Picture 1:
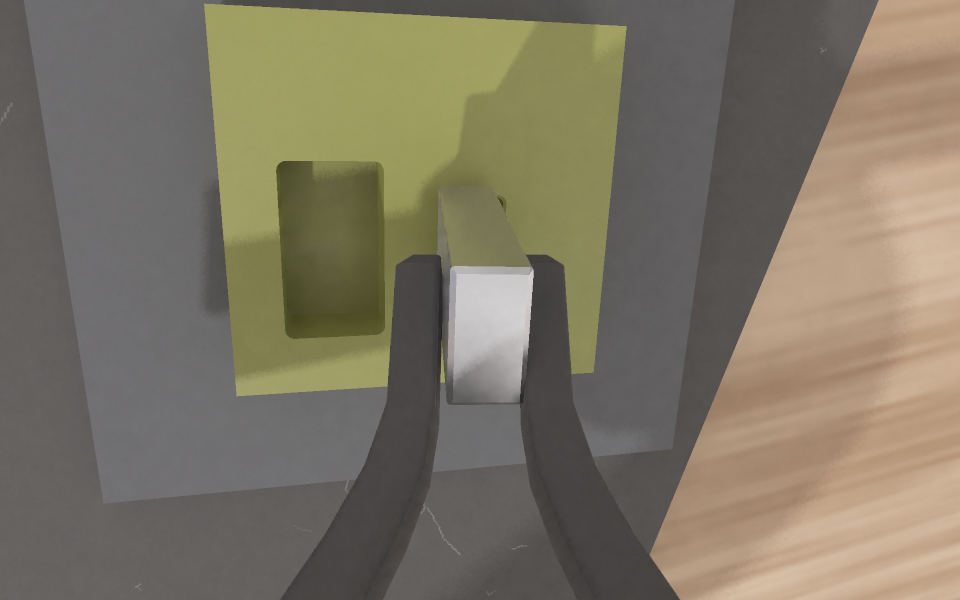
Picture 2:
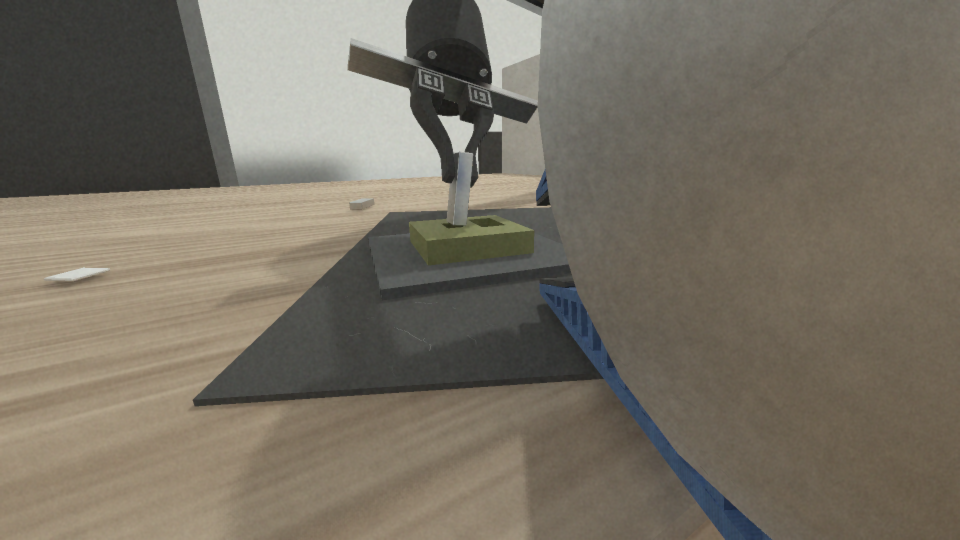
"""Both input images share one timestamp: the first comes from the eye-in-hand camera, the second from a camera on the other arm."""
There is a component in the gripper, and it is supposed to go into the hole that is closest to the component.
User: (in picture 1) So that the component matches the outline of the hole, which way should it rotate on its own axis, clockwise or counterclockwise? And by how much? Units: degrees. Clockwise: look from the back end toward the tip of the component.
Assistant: 0.0°
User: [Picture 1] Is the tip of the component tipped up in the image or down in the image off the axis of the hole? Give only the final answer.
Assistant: Up
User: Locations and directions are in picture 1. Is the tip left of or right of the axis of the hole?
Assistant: Left
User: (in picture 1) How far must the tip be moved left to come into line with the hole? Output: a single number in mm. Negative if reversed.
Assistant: -1.7
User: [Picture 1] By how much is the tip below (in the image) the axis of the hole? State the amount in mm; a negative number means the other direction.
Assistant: -2.7
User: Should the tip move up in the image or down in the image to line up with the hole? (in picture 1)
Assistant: Down
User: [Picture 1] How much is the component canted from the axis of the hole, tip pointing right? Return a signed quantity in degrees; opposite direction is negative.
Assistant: 8.2
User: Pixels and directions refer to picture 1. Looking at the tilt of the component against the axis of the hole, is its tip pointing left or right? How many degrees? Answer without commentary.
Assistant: Right, 8.2°
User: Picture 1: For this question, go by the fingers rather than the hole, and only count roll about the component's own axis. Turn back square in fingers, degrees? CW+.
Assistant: -2.4°
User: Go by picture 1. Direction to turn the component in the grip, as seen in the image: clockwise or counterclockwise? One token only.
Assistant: counterclockwise
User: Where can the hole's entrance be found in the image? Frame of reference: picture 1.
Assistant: x=473, y=249
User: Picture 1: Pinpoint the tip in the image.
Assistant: x=464, y=234
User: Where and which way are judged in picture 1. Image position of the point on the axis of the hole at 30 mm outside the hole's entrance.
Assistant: x=531, y=315
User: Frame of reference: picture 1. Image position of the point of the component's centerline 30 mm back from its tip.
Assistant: x=481, y=306
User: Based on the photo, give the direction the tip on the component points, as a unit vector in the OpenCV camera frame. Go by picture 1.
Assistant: [-0.08, -0.35, 0.93]
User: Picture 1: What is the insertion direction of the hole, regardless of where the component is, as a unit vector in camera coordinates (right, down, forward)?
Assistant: [-0.23, -0.32, 0.92]
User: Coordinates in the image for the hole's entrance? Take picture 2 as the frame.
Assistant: x=452, y=225
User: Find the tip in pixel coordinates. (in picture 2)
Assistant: x=456, y=224
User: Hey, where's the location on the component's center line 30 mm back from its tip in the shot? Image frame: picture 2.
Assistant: x=460, y=170
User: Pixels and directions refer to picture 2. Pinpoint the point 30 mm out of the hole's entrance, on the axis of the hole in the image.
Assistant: x=449, y=171
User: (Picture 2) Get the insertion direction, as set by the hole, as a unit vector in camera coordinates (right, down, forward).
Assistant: [0.02, 0.95, 0.30]
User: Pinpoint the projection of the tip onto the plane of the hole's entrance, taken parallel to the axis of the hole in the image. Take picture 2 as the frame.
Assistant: x=456, y=225
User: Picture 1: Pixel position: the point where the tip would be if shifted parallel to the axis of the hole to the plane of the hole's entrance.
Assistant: x=462, y=232
